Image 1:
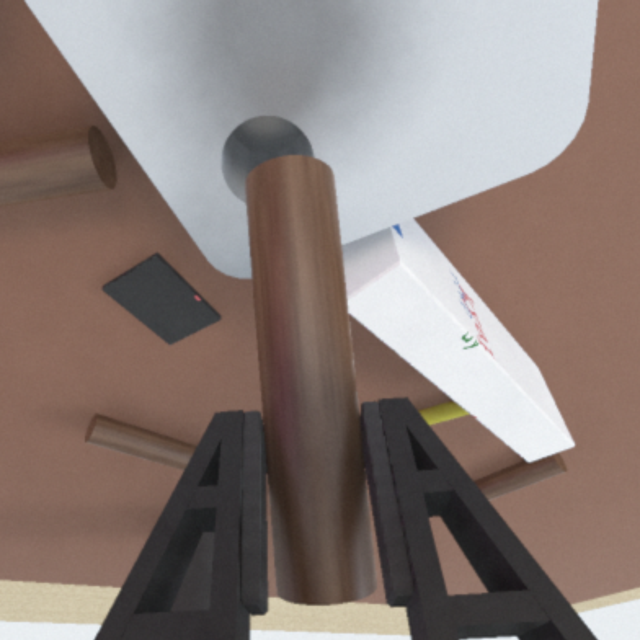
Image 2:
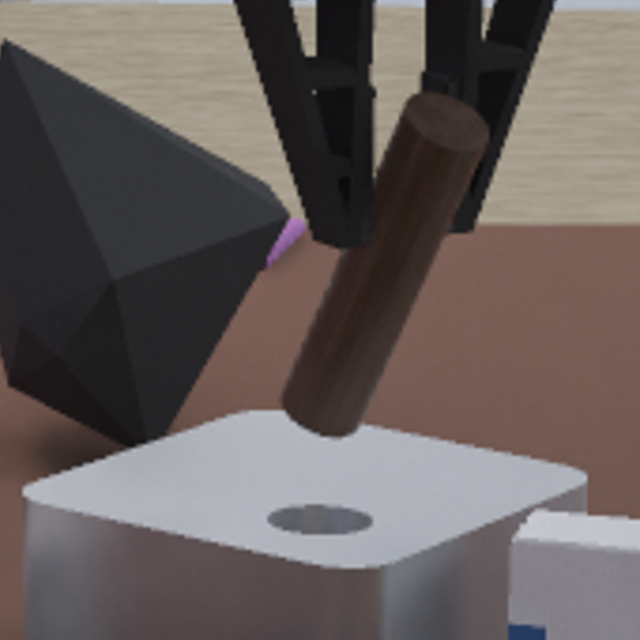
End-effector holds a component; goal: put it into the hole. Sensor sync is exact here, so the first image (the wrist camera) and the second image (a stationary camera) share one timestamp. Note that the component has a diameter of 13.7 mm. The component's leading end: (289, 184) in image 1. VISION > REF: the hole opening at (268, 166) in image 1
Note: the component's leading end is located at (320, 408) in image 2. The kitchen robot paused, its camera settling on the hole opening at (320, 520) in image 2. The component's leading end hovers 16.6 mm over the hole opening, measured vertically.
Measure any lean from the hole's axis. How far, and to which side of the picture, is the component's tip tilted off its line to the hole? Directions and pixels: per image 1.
2° to the left
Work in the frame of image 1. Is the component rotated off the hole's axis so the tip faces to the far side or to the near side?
near side
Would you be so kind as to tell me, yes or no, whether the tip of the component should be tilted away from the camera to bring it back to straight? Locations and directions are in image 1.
Yes
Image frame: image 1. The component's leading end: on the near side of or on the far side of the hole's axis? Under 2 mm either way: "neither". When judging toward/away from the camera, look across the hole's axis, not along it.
near side
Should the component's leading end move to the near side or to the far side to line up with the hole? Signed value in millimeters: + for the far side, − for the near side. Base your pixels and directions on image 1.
+5.5
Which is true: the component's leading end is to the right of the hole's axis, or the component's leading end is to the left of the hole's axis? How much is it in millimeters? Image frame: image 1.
right, 3.4 mm
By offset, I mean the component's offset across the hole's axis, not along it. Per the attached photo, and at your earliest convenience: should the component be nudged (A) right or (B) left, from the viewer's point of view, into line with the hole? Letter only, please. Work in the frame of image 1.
B
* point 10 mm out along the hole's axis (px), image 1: (268, 195)
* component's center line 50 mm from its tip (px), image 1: (320, 520)
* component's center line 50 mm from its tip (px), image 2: (426, 167)
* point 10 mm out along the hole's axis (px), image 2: (321, 459)
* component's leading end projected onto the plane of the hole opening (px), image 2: (318, 508)
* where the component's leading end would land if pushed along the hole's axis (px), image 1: (285, 133)
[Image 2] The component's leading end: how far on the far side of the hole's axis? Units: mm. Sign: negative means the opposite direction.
+6.5
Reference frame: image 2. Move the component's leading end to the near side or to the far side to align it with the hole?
near side
